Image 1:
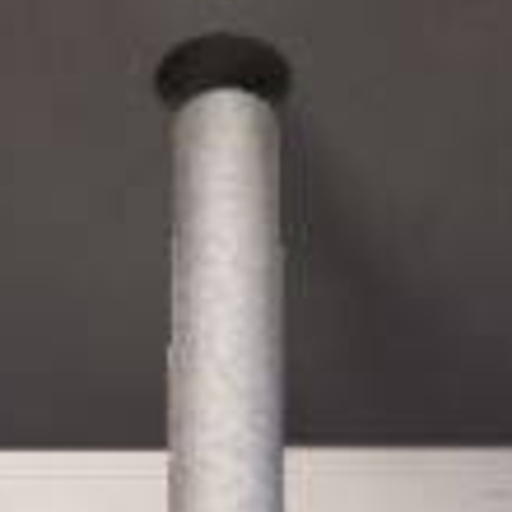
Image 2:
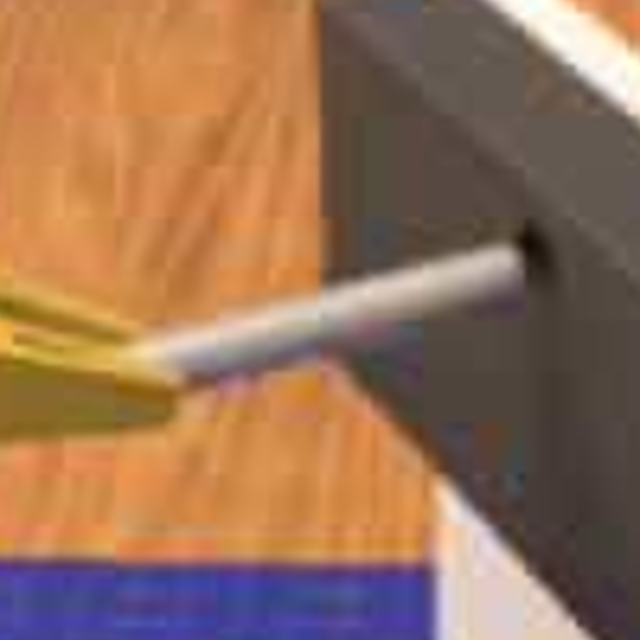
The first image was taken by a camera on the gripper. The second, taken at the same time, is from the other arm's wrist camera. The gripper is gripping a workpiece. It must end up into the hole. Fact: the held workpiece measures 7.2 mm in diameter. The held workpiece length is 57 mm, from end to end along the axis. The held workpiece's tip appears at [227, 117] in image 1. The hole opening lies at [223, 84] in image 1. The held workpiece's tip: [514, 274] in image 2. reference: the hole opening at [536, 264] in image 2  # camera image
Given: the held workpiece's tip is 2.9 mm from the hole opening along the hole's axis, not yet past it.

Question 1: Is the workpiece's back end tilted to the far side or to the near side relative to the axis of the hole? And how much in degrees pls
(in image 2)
0°
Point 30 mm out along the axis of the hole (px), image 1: [224, 425]
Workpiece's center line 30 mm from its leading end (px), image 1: [226, 467]
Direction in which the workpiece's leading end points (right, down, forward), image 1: [-0.02, -0.69, 0.72]
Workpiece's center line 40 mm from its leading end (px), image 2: [184, 362]
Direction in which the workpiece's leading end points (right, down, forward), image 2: [0.89, -0.25, 0.38]
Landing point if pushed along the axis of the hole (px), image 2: [537, 268]
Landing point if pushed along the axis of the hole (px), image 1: [226, 88]
